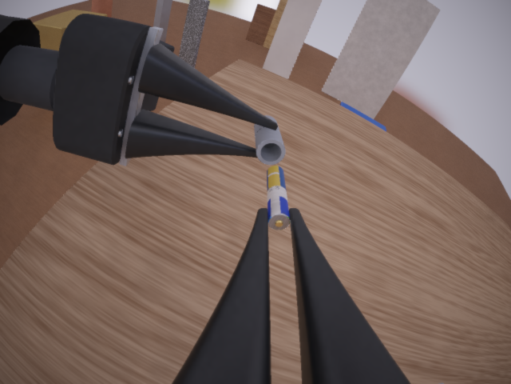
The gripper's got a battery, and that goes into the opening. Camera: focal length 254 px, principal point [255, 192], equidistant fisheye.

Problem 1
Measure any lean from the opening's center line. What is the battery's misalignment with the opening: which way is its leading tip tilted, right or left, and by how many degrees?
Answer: Right, 3 degrees

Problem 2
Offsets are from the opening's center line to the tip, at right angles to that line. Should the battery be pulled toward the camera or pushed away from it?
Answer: pulled

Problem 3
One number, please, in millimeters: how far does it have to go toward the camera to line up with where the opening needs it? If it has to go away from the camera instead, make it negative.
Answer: +8.1 mm
